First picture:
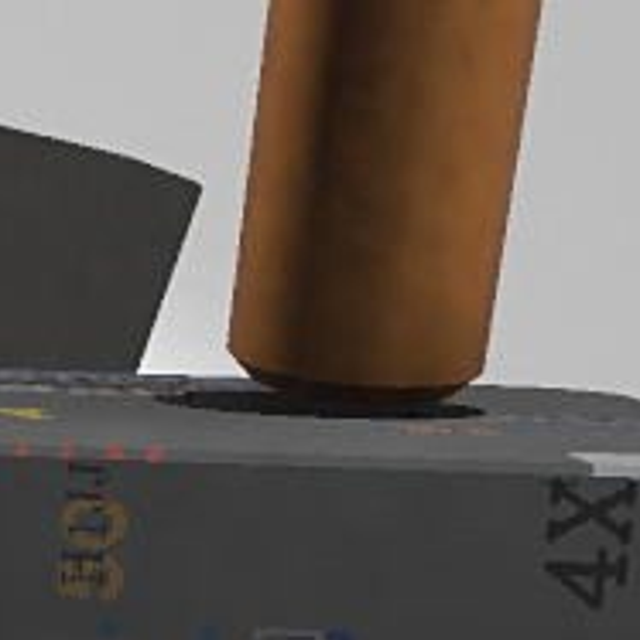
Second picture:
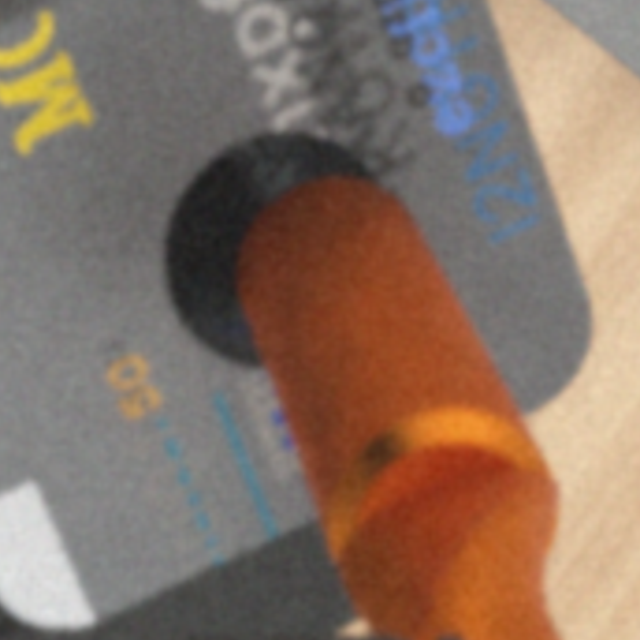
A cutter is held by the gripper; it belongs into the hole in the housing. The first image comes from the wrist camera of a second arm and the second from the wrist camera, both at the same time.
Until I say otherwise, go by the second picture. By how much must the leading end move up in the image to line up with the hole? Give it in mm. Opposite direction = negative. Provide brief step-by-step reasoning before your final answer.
Leading end at (328, 264), hole at (279, 251)
Gap along the axis ≈ 0.7 mm
Pushed straight in, it lands at (324, 260)
Its miss has a component of 10.4 px down in the image
Scale that way ≈ 19.9 px/mm
Offset = 10.4 / 19.9 = 0.5 mm
Final answer: 0.5
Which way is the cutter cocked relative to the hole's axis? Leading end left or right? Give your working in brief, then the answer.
Leading end at (328, 264)
30 mm back along its center line: (429, 486)
If it were straight, that would be at (529, 423)
The difference has a component of 93.1 px left
At about 23.21 px/mm, that's 93.1 / 23.21 = 4.0 mm
Its back end leans asin(4.0 / 30) = 8° that way, so its leading end points right
Final answer: Right
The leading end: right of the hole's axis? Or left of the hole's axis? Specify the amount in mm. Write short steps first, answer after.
Leading end at (328, 264), hole at (279, 251)
Gap along the axis ≈ 0.7 mm
Pushed straight in, it lands at (324, 260)
Its miss has a component of 45.5 px right
Scale that way ≈ 19.31 px/mm
Offset = 45.5 / 19.31 = 2.4 mm
Final answer: Right, 2.4 mm
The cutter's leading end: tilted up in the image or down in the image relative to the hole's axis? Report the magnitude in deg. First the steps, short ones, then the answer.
Leading end at (328, 264)
30 mm back along its center line: (429, 486)
If it were straight, that would be at (529, 423)
The difference has a component of 61.7 px down in the image
At about 23.54 px/mm, that's 61.7 / 23.54 = 2.6 mm
Its back end leans asin(2.6 / 30) = 5° that way, so its leading end points up in the image
Final answer: Up, 5°
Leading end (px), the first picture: (350, 381)
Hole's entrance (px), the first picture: (317, 404)
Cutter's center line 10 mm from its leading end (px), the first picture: (389, 109)
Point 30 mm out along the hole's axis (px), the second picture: (470, 408)
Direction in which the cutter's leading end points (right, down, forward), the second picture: [-0.01, -0.47, 0.88]
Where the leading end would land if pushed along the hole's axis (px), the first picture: (349, 401)
